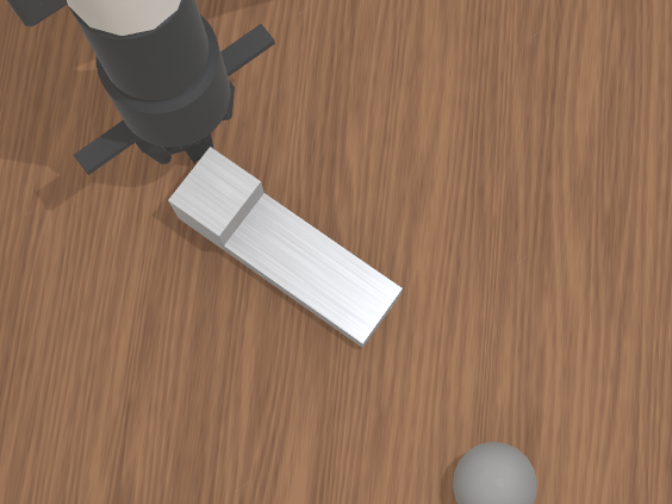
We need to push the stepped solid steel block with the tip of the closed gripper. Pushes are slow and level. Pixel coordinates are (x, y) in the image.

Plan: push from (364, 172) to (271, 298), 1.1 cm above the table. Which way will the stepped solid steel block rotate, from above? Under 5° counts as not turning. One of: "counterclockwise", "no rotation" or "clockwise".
clockwise
